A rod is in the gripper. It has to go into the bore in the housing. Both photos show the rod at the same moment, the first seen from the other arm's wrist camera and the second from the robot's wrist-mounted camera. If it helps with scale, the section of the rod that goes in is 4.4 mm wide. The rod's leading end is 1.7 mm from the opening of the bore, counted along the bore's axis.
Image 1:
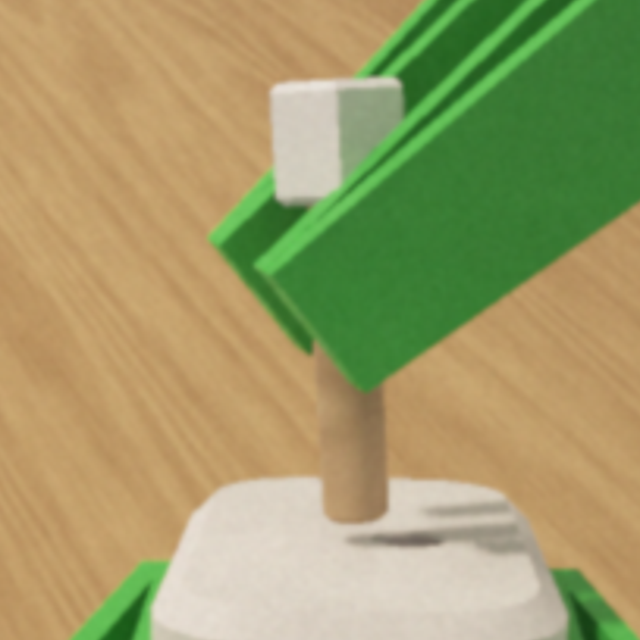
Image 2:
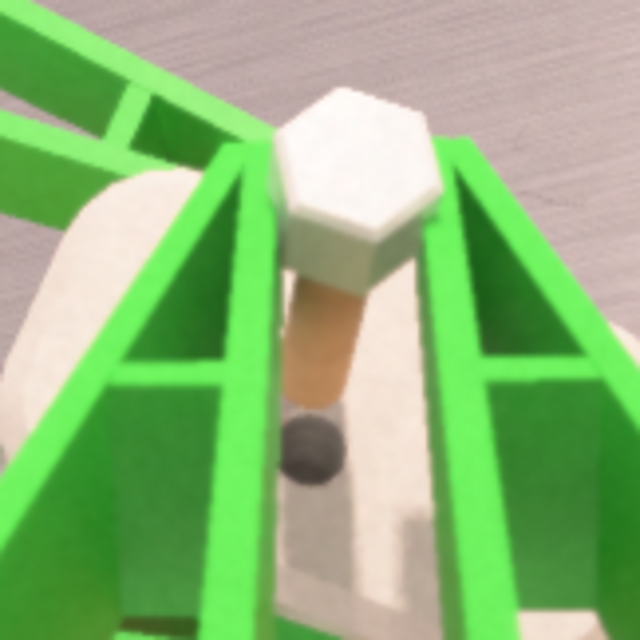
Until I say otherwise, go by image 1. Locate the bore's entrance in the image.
(410, 538)

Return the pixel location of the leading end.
(356, 518)

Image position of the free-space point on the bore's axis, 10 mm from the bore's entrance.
(413, 391)

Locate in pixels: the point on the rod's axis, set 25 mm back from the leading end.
(338, 134)

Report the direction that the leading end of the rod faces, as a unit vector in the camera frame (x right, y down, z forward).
[0.06, 0.97, 0.24]

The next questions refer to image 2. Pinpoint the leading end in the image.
(311, 379)

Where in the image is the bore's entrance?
(310, 448)

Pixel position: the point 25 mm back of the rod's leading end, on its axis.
(352, 188)

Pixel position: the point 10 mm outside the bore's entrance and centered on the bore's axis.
(322, 393)

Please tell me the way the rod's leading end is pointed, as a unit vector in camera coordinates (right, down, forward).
[-0.06, 0.52, 0.85]

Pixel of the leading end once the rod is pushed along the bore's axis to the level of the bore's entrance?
(309, 388)

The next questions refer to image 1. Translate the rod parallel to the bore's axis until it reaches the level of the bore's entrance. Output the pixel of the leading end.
(355, 542)

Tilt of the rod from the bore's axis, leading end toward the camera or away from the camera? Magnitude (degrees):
0 degrees

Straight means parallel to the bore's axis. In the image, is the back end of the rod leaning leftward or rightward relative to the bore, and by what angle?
Leftward, 4°

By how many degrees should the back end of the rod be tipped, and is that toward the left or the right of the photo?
4°, toward the right.

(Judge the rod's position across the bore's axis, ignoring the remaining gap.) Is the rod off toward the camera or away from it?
toward

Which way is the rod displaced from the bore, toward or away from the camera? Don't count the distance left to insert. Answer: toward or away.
toward
